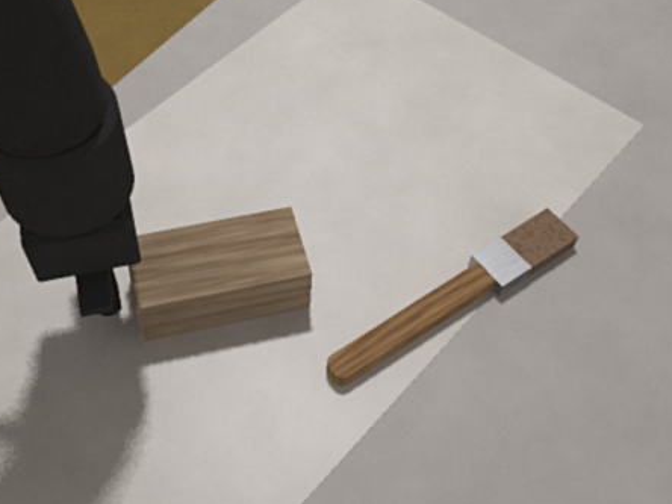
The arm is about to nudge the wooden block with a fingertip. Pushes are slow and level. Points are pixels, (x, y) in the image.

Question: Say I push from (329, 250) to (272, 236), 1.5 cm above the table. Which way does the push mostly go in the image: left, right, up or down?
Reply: left

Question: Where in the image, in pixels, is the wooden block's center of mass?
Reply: (218, 273)

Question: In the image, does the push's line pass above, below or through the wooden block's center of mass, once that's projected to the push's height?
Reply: Above it

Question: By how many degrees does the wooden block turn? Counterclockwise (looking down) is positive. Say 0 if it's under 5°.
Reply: 12
